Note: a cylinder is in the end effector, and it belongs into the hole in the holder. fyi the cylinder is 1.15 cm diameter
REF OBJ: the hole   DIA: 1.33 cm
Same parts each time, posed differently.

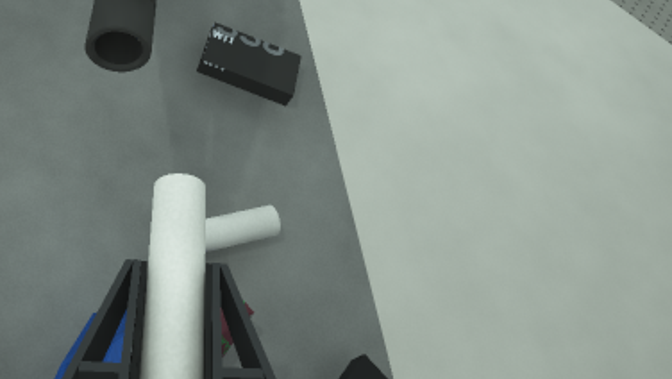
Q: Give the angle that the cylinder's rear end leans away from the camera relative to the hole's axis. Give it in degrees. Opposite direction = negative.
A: +2

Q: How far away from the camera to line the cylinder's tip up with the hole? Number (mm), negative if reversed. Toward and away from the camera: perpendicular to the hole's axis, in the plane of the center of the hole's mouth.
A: +4

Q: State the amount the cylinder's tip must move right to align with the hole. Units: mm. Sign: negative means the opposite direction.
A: -18
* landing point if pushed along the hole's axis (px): (185, 48)

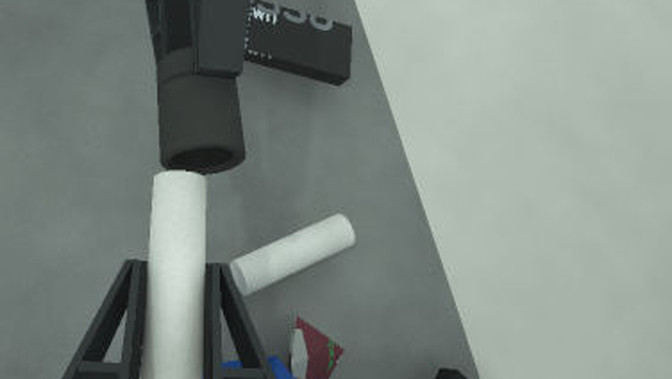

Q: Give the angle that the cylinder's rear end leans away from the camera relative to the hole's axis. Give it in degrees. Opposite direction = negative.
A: 0

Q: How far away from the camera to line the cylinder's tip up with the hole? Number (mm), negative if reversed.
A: -4

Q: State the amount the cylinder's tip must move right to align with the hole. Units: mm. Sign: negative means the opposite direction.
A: +5
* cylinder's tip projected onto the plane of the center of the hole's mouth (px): (179, 169)

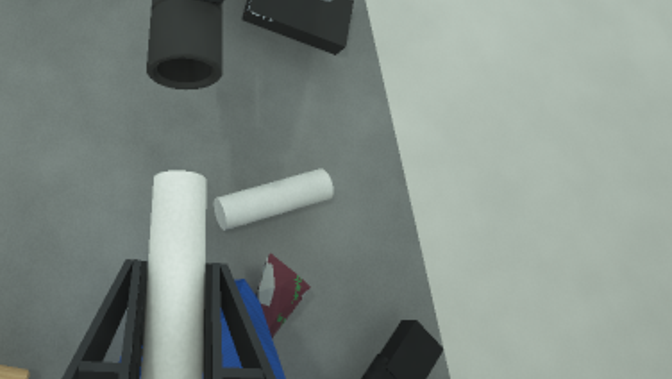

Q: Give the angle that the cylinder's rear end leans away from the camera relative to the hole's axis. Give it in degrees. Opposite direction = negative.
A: 0

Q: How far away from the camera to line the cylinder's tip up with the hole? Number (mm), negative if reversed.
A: 0

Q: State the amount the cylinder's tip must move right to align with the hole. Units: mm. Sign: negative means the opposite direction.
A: 0
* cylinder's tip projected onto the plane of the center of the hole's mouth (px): (184, 73)

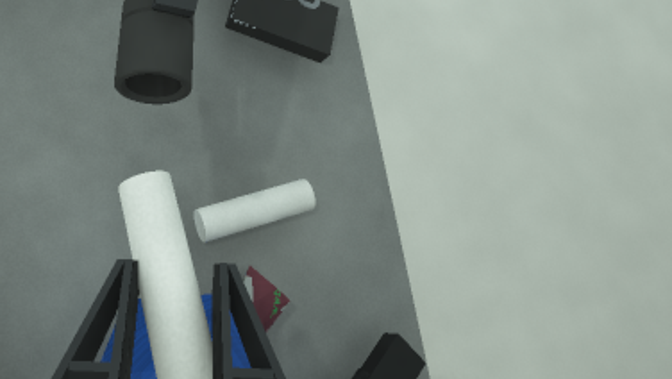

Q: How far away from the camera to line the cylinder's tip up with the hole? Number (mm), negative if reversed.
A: 0

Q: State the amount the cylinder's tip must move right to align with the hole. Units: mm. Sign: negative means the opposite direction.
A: 0
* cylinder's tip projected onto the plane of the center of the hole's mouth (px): (151, 89)

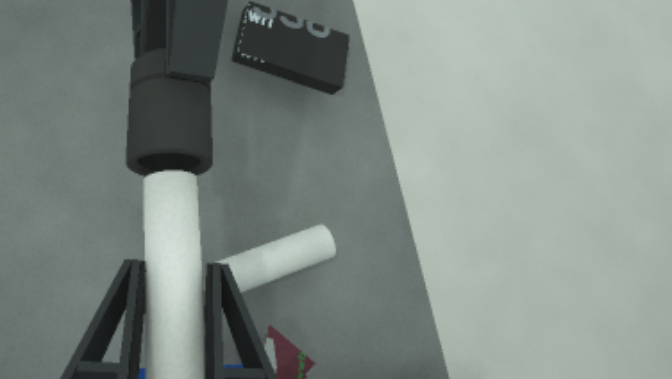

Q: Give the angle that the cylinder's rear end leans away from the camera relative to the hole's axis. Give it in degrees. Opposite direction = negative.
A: 0

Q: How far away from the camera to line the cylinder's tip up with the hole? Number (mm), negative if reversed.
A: -5

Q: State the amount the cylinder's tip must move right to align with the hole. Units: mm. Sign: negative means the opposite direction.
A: 0
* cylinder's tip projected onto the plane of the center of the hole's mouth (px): (170, 174)

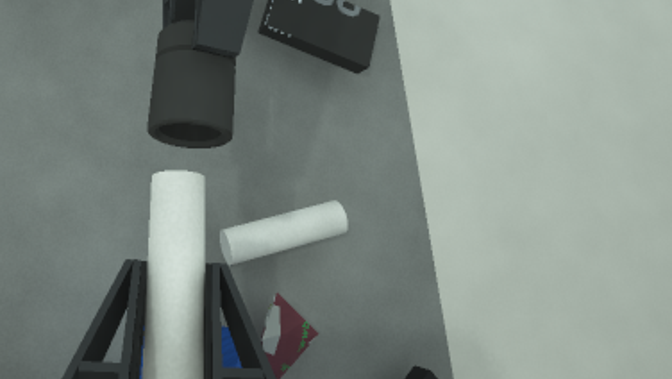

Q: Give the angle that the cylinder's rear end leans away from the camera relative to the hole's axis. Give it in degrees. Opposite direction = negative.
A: +1

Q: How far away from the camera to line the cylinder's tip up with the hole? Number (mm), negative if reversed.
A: -5

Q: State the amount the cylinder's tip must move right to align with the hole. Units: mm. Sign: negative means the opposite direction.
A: +2
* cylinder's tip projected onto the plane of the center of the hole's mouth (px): (181, 142)

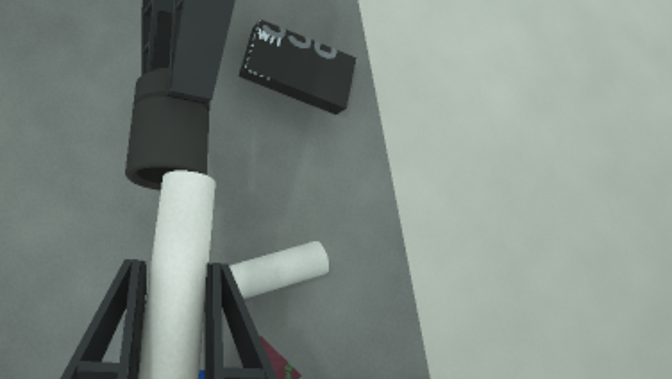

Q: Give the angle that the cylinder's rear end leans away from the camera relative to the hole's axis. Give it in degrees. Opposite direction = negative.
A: 0

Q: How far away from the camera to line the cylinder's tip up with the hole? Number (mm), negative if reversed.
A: +5

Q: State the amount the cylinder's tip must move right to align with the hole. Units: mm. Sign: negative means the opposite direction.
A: -5
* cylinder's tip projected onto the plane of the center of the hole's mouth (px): (189, 173)

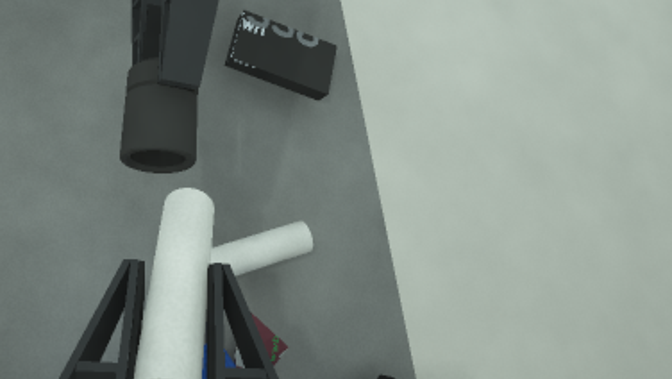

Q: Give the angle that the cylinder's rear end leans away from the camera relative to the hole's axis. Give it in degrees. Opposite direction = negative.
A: -32

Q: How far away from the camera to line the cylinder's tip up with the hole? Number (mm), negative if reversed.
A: +2

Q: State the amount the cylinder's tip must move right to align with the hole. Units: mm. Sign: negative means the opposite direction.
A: -8
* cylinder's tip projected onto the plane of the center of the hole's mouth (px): (190, 160)
